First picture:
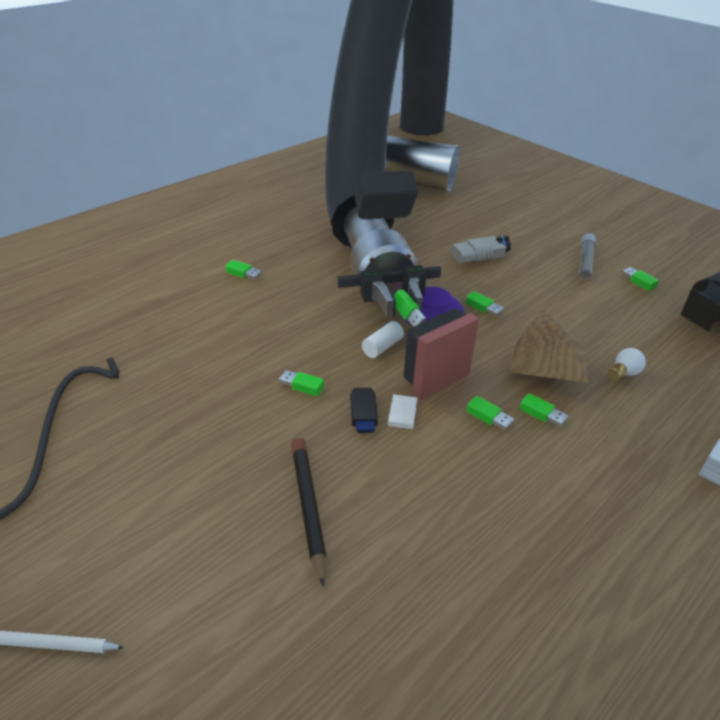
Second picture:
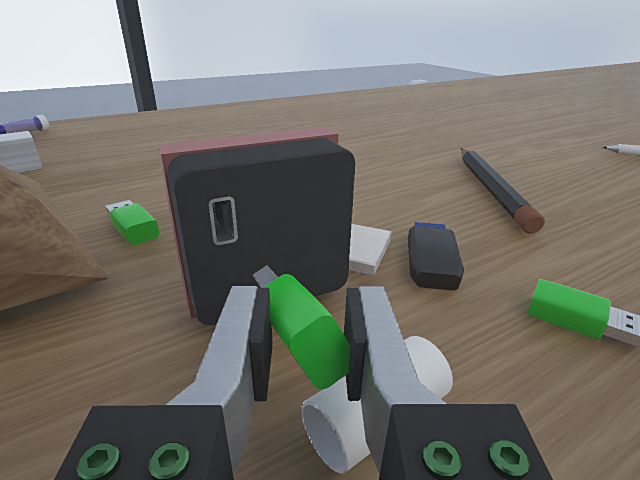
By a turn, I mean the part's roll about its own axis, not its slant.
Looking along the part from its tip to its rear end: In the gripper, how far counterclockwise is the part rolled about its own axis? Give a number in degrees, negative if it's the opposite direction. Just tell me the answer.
-29
